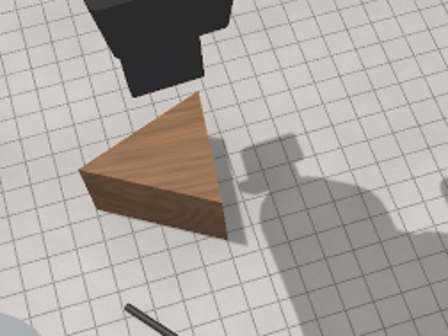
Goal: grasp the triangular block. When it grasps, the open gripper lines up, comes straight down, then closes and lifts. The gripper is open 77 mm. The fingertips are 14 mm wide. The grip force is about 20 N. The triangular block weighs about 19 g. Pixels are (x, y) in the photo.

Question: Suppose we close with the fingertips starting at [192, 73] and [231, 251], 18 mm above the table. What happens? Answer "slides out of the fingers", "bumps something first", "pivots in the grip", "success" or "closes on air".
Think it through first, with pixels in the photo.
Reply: Way in: clear.
The fingers overlap it by 11 mm from their tips.
Width at the pads: 46 mm
Once gripped, the pads press on it head-on.
Weight: about 19 g
Center of mass: [171, 174], 14 mm horizontally from the middle of where it's gripped
The pads can hold that.
Answer: success
